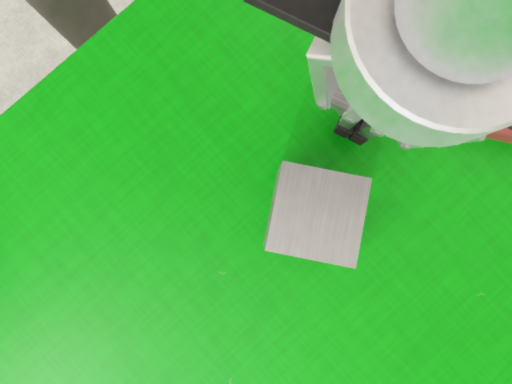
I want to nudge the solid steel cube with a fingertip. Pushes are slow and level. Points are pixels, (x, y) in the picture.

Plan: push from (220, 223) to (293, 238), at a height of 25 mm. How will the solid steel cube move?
It slides, and turns counterclockwise by about 25° (seen from above).
